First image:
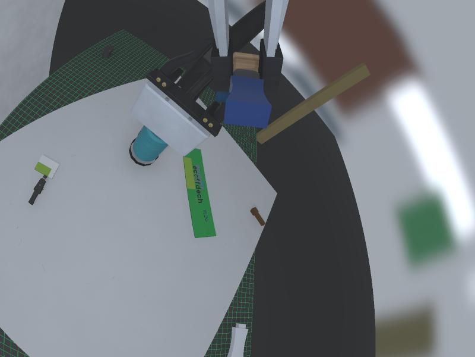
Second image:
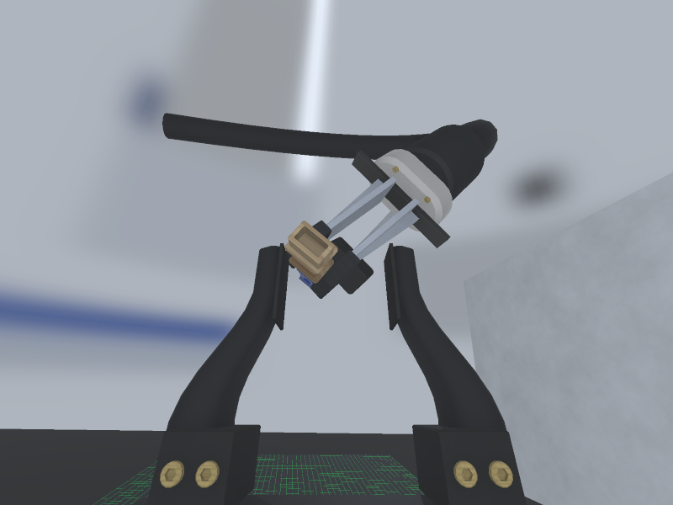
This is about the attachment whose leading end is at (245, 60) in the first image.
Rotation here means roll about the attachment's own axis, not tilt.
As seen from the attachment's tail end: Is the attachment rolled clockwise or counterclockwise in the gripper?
clockwise
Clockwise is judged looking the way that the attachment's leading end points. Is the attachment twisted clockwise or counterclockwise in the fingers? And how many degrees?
clockwise, 7 degrees
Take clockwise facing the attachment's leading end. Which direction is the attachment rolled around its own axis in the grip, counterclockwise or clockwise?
counterclockwise
